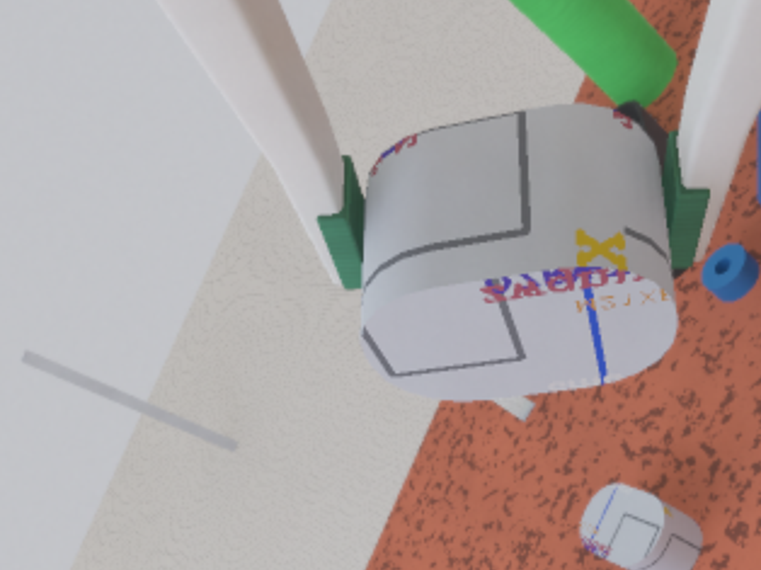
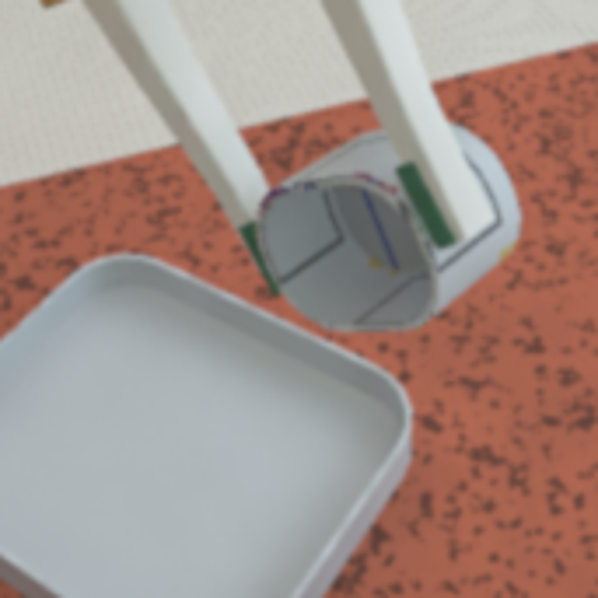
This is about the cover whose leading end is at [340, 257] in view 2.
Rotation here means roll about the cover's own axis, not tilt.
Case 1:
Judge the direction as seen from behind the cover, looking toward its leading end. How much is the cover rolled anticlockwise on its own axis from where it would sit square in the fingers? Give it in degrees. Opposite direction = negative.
8
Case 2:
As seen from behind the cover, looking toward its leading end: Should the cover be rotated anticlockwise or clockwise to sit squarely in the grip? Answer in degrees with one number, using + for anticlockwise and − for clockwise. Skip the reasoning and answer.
-8
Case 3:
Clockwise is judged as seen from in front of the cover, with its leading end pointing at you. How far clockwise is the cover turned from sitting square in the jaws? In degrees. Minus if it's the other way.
8
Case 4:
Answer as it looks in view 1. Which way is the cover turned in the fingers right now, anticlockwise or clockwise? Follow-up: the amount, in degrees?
8° anticlockwise
